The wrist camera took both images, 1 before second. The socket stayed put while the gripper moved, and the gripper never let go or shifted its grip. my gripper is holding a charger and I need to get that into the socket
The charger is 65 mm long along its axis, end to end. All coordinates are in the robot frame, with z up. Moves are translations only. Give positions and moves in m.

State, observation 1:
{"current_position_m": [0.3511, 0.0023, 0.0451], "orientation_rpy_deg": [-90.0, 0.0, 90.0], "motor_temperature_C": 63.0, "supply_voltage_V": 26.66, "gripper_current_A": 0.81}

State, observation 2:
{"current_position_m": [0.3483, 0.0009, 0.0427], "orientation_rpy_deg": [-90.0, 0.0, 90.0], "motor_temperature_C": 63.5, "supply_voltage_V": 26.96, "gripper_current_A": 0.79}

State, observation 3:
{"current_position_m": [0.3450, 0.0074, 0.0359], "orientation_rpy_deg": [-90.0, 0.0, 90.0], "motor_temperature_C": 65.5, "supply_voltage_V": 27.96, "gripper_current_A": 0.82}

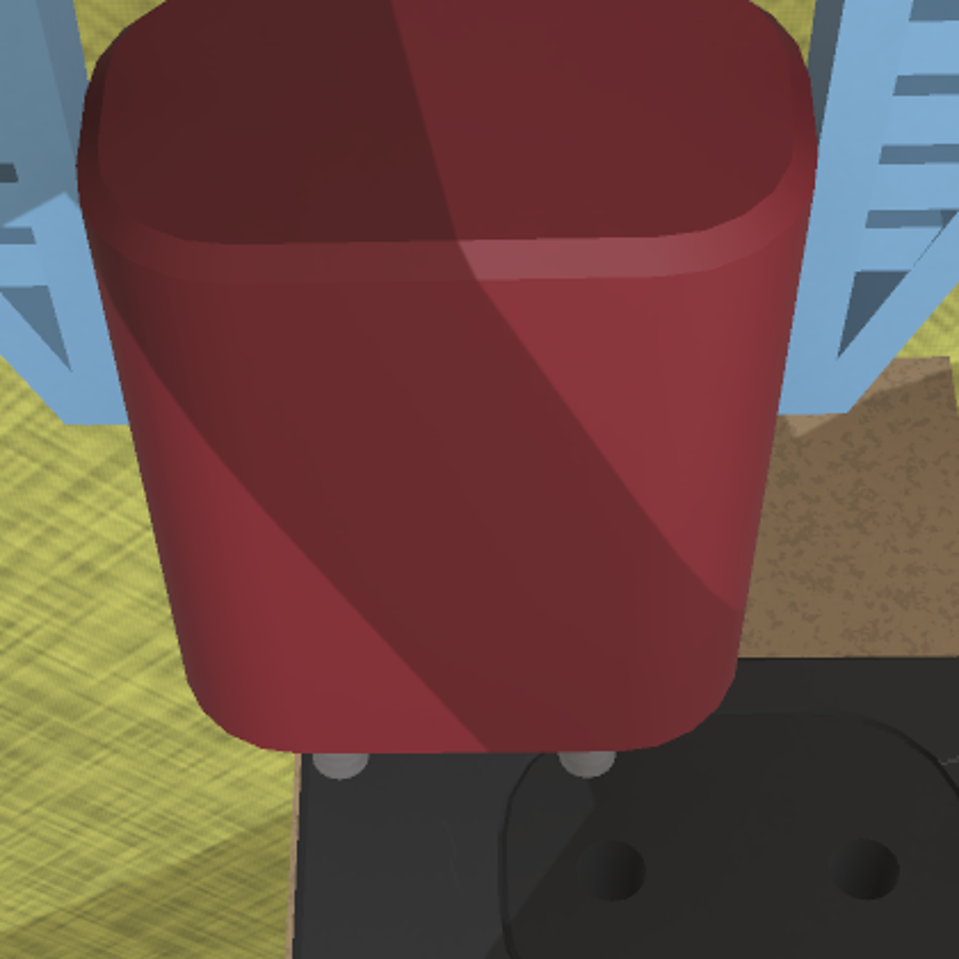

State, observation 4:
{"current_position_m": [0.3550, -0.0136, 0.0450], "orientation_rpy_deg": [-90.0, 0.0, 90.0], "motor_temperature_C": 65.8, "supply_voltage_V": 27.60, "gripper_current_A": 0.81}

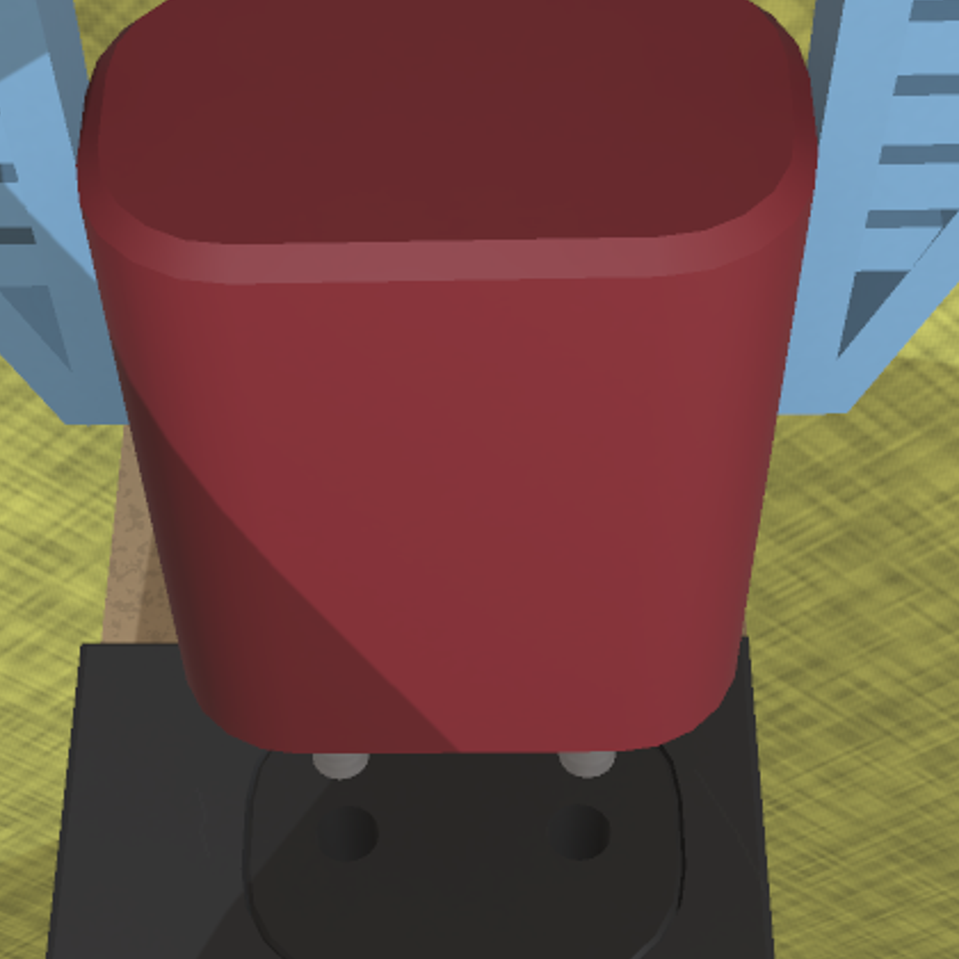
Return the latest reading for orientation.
[-90.0, 0.0, 90.0]
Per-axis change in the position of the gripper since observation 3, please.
[0.0100, -0.0210, 0.0091]
